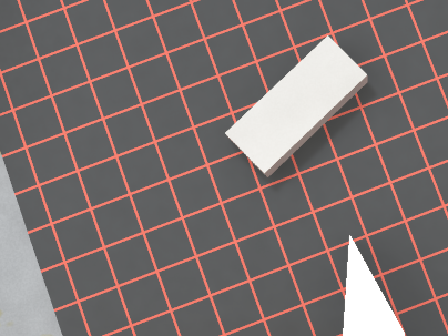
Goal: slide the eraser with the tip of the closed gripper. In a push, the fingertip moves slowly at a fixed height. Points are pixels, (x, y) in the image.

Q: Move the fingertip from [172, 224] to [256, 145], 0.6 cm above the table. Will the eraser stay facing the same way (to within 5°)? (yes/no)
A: yes
